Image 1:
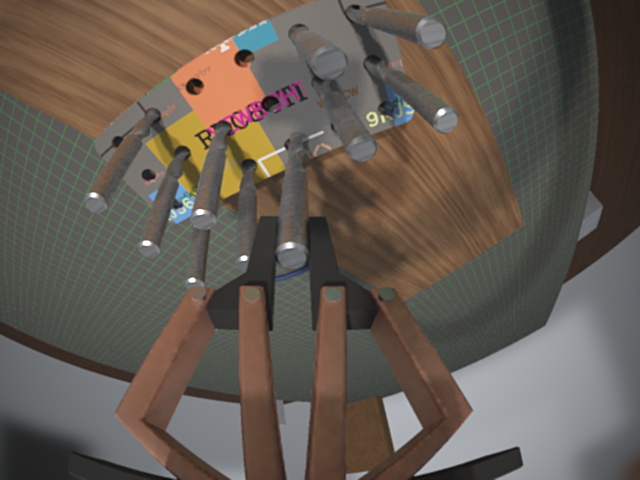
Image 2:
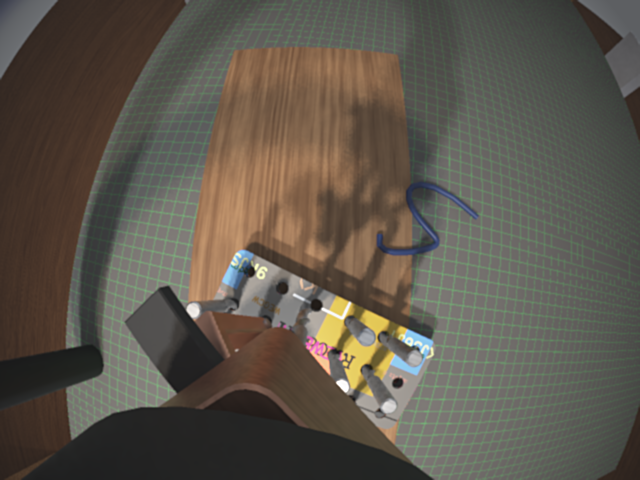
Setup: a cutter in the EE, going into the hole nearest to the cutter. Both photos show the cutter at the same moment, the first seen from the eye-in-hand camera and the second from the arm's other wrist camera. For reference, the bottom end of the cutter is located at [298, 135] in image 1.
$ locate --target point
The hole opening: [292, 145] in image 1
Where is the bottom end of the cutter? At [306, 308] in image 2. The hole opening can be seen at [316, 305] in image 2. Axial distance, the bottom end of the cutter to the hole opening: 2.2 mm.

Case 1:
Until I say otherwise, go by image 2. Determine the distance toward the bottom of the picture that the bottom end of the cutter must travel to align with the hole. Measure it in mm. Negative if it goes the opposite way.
-2.6

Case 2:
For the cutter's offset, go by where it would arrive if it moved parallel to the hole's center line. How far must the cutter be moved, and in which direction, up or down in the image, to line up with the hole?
2.6 mm up

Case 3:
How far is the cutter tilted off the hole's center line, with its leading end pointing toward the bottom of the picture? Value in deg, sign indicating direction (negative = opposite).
-11

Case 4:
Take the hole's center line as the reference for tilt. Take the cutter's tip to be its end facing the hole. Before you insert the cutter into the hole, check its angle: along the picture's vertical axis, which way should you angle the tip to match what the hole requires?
Down

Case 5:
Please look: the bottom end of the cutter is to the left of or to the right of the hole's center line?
left

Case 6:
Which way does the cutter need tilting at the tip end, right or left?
Left

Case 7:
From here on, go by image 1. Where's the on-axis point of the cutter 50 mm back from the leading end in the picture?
[296, 165]

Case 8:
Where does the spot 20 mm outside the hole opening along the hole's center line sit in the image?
[295, 159]

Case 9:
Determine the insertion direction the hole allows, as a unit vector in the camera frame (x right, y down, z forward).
[-0.15, -0.77, 0.62]

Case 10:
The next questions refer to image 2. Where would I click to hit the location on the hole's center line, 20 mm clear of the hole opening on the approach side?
[316, 306]

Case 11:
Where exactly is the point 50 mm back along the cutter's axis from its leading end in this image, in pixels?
[301, 325]

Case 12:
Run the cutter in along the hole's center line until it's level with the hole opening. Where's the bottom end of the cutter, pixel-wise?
[306, 308]

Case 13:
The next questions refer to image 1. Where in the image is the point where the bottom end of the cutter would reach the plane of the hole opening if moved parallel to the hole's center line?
[298, 134]

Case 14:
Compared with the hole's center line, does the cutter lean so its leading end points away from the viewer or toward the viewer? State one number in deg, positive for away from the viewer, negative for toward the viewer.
9

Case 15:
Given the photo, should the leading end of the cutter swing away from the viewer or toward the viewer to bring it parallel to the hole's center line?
toward
